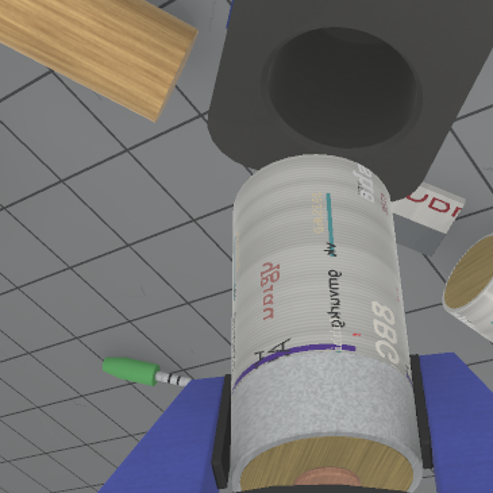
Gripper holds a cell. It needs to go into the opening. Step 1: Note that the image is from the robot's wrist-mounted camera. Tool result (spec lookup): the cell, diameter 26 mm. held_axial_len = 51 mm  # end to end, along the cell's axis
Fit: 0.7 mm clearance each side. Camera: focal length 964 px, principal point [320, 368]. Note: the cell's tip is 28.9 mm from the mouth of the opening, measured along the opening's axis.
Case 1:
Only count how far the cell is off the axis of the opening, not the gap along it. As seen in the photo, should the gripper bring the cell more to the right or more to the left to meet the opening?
It should bring it more to the right.

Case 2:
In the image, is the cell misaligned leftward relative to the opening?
Yes

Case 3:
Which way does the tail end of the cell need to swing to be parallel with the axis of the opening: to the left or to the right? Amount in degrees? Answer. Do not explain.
11° left

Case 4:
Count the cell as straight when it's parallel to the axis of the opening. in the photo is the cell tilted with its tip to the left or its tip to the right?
left

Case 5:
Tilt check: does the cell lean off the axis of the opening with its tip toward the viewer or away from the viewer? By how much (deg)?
2° away
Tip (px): [312, 212]
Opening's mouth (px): [341, 95]
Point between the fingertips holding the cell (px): [322, 376]
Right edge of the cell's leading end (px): [389, 217]
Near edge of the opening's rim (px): [353, 33]
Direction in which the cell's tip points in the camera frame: [-0.04, -0.82, 0.57]
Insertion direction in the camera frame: [0.14, -0.82, 0.55]
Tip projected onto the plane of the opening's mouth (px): [336, 95]
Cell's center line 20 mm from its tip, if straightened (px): [293, 307]
